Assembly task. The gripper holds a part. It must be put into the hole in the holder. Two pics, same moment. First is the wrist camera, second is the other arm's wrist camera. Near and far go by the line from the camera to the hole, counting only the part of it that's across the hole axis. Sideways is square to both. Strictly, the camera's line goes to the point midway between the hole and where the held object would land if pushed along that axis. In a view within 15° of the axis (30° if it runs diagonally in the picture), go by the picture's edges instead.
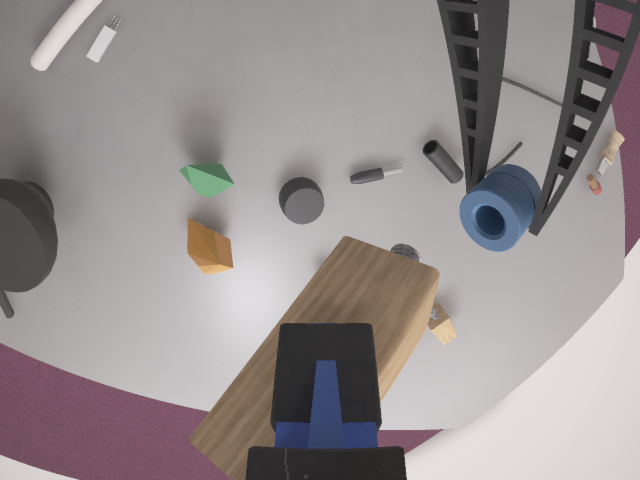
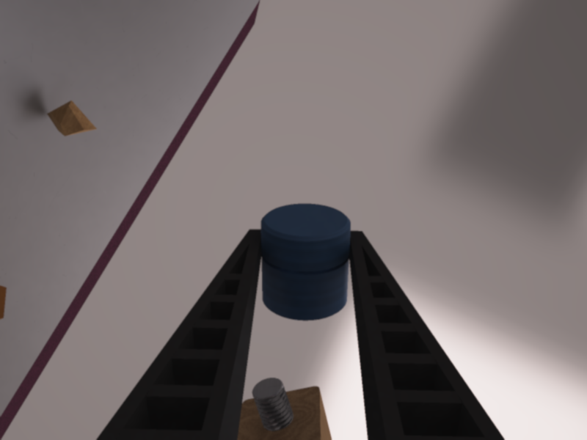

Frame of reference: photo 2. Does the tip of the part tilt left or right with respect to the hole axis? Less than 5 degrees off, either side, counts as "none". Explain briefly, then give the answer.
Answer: Tip at (267, 387)
10 mm back along its center line: (276, 413)
If it were straight, that would be at (267, 413)
The difference has a component of 8.6 px right
At about 3.26 px/mm, that's 8.6 / 3.26 = 2.6 mm
Its back end leans asin(2.6 / 10) = 15° that way, so its tip points left
=> Left
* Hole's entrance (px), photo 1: (488, 222)
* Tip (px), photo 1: (406, 256)
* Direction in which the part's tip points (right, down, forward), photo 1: [0.55, -0.62, 0.56]
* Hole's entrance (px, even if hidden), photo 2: (304, 297)
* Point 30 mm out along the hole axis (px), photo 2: (303, 384)
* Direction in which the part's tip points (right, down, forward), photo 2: [-0.26, -0.90, -0.35]
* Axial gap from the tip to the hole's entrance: 31.2 mm
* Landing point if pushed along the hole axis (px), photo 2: (265, 297)
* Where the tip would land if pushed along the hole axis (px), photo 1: (461, 207)
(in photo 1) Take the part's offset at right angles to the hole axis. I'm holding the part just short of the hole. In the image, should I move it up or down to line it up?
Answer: down
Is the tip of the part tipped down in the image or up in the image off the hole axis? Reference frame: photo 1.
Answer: Up
